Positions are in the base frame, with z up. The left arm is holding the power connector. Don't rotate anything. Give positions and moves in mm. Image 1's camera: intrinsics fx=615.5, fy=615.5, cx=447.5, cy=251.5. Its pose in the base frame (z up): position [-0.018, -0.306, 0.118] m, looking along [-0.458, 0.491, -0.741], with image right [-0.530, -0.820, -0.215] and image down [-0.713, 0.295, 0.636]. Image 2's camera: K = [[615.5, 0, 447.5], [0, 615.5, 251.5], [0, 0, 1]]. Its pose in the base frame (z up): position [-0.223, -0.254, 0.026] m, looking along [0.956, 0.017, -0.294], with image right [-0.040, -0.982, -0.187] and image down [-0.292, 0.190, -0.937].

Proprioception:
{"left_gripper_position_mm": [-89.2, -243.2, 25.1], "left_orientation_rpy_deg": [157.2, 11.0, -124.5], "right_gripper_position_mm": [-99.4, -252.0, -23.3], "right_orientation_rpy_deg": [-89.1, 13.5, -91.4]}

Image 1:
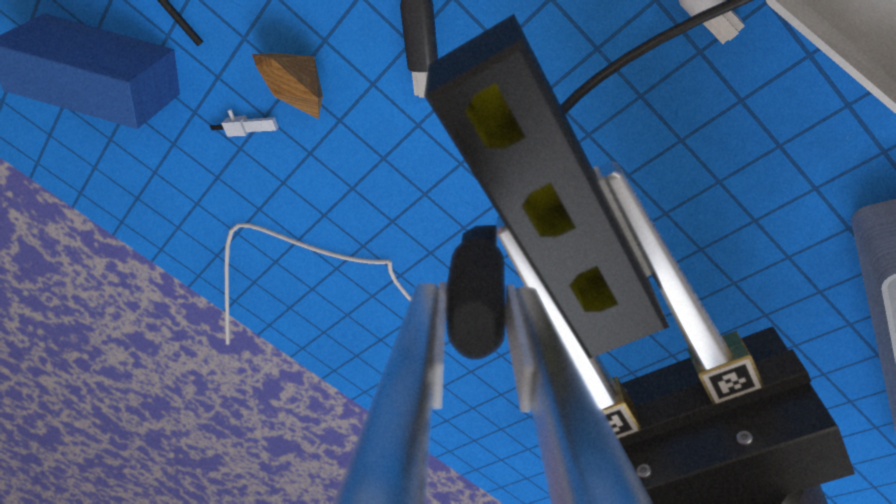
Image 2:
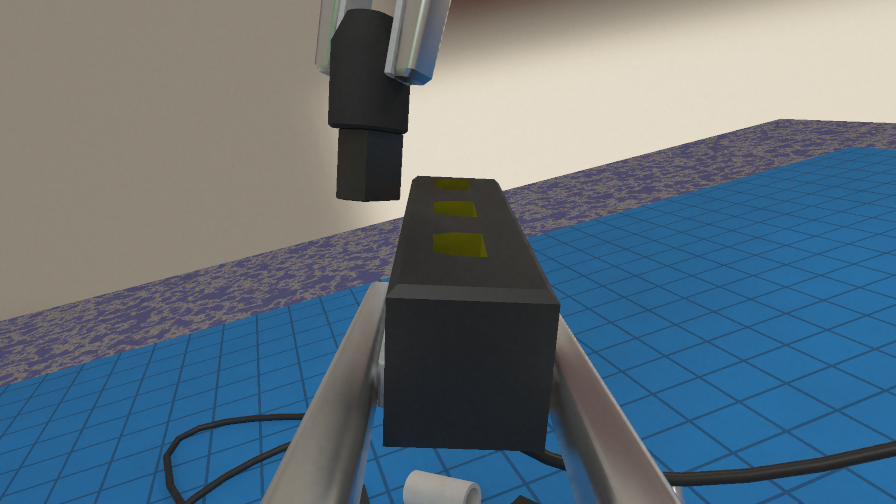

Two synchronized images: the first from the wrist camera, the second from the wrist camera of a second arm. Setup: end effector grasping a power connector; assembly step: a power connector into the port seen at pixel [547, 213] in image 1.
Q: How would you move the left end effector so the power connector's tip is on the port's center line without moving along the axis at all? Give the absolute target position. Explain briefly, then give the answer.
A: Now at [-89.2, -243.2, 25.1]
Move by [0.1, -18.5, -4.5]
x: -89.2 + 0.1 = -89.1
y: -243.2 - 18.5 = -261.7
z: 25.1 - 4.5 = 20.6
So: [-89.1, -261.7, 20.6]
